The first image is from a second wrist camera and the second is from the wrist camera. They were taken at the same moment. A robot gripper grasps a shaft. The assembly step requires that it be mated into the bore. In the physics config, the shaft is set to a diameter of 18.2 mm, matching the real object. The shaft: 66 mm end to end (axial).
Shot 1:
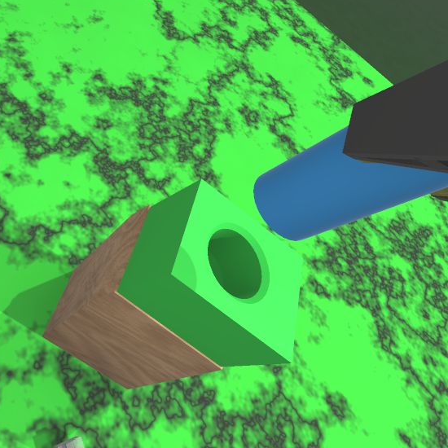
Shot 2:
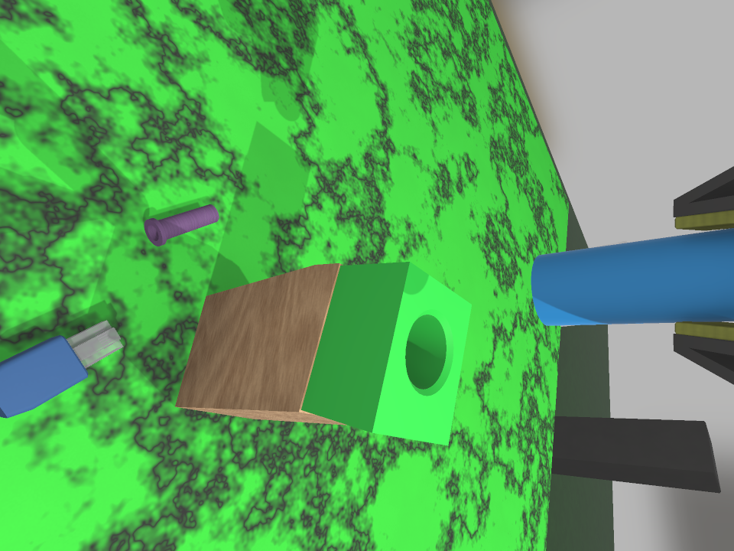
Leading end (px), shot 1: [283, 205]
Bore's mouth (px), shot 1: [239, 261]
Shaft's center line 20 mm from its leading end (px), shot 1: [356, 171]
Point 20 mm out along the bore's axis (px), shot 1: [292, 245]
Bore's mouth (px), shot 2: [431, 352]
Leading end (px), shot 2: [544, 290]
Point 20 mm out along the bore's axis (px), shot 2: [492, 359]
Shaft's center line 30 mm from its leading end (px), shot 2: [693, 277]
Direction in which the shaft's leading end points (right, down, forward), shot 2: [-0.73, 0.11, 0.67]
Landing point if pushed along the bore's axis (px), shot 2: [433, 290]
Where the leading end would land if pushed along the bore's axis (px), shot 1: [192, 241]
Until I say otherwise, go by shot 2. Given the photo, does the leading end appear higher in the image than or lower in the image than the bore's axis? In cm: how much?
Higher, 1.92 cm
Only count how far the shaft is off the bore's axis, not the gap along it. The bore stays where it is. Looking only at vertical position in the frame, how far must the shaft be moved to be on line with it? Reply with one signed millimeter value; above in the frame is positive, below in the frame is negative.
-19.2 mm
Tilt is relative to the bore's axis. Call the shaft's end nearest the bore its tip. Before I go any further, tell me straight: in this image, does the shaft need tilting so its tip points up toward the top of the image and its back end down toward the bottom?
Yes
